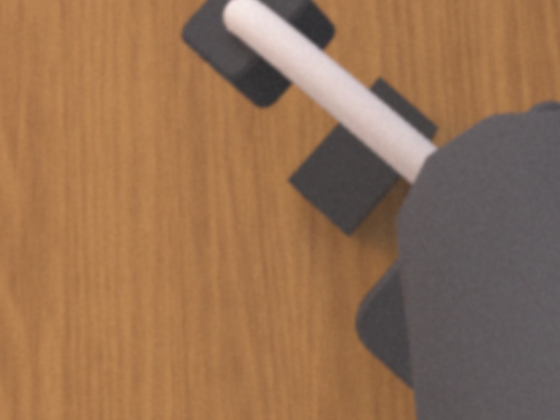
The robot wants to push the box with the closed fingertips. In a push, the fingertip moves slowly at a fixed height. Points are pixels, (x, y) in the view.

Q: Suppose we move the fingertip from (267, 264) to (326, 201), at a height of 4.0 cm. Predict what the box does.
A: It slides along with almost no turn.
